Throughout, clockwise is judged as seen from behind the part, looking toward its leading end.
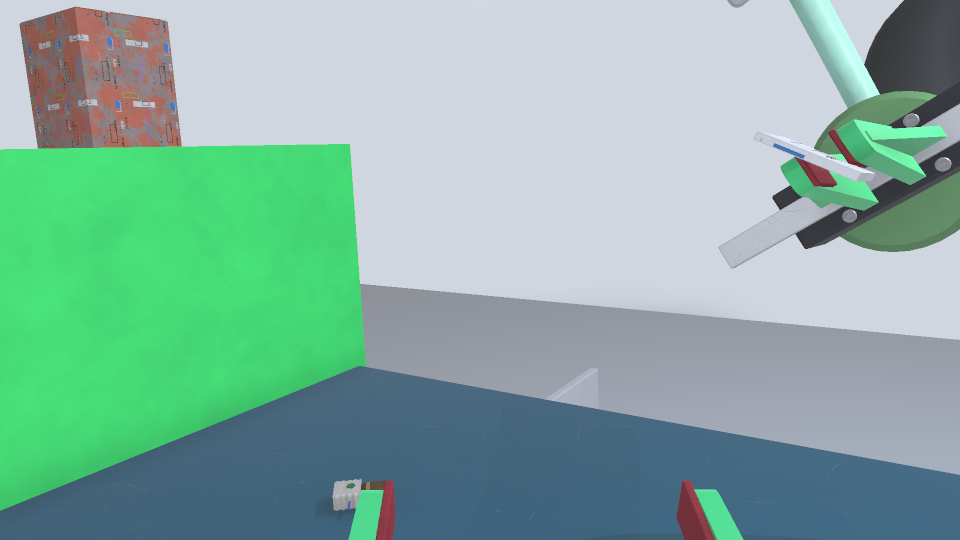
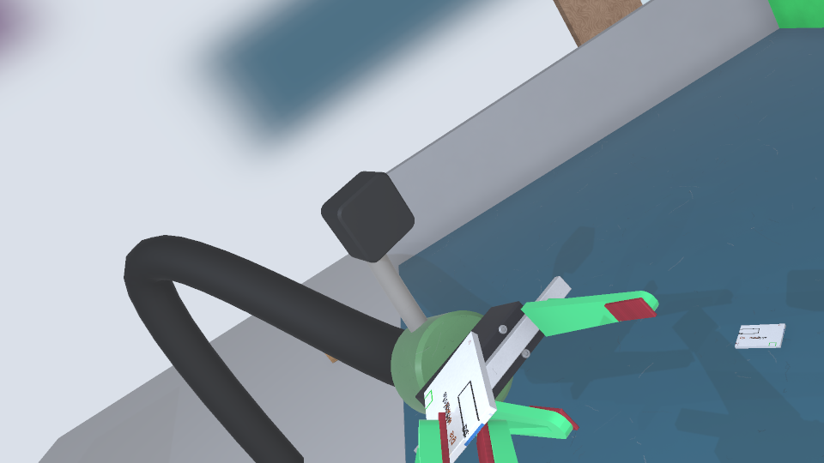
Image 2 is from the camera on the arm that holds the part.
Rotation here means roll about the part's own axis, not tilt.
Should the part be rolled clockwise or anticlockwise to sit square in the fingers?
anticlockwise
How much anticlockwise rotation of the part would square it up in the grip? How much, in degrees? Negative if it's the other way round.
+32
